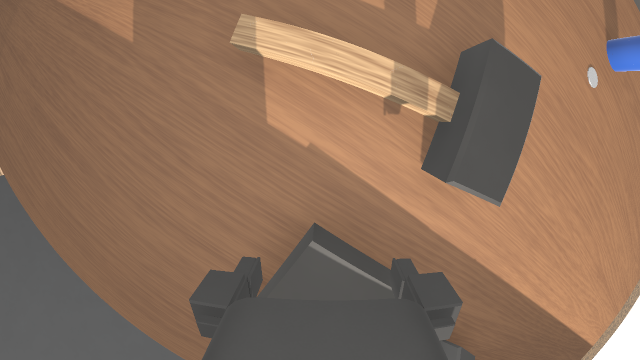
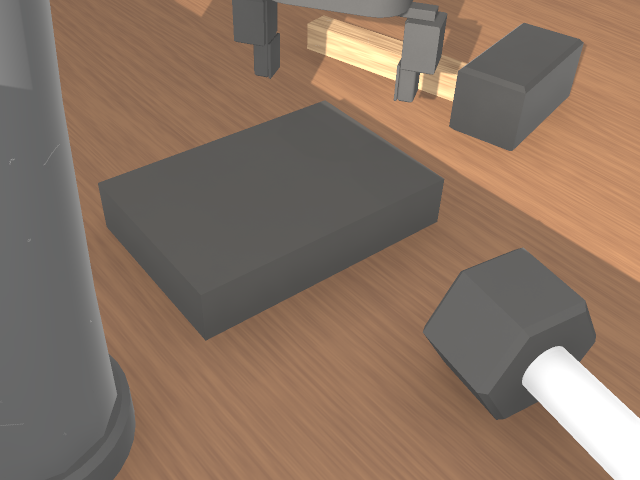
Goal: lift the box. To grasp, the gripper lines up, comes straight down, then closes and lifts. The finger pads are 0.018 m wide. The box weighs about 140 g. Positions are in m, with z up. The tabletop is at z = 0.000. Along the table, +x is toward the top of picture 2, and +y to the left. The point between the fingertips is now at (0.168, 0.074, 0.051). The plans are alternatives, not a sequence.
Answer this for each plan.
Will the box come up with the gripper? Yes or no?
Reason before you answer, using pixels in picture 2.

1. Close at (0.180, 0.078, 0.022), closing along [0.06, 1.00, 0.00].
Open fingertips: (266, 111) and (385, 117)
Their height above the table: 0.022 m
Way in: clear.
The fingers overlap it by 0.010 m from their tips.
They meet a corner or a slope.
That's too steep for friction to hold.
Answer: No

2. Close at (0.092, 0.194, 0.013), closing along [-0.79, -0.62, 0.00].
Open fingertips: (98, 167) and (162, 234)
Their height above the table: 0.013 m
Way in: a finger hits the box at (172, 203).
Answer: No
